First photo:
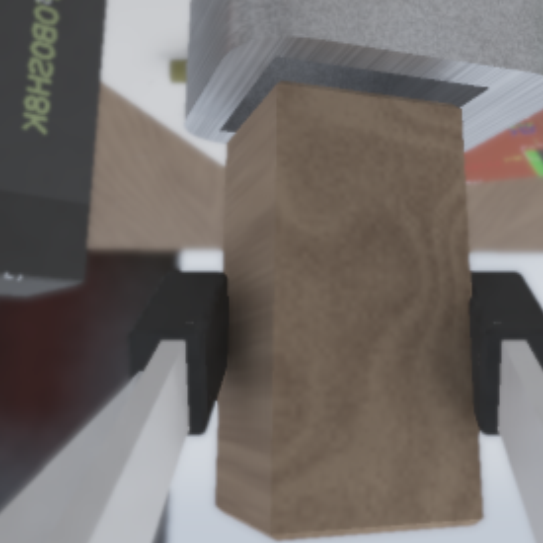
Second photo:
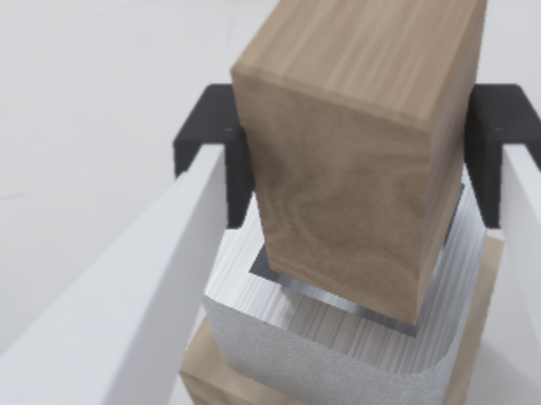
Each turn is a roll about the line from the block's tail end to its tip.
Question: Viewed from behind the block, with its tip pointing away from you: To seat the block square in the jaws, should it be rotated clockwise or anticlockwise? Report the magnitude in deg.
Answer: 22° anticlockwise
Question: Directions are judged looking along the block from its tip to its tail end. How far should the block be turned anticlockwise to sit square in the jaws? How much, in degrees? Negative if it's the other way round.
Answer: -22
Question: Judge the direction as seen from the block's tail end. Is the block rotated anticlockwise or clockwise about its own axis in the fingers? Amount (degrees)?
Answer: 22° clockwise
